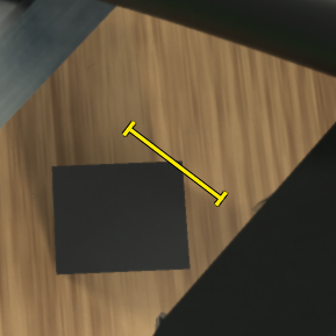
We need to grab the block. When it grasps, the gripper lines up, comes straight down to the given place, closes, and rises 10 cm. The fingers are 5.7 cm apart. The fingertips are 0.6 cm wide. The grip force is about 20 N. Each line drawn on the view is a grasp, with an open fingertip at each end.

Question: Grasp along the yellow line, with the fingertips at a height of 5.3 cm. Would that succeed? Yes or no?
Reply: No
